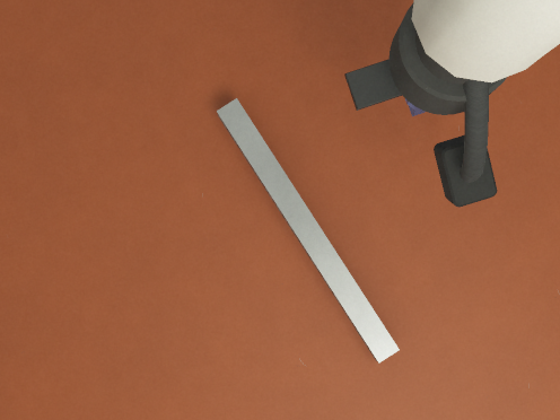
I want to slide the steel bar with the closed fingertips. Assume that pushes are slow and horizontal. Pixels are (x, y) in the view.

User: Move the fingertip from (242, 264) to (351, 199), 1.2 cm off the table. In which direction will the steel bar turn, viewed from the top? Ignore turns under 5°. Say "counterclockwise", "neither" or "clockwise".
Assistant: clockwise
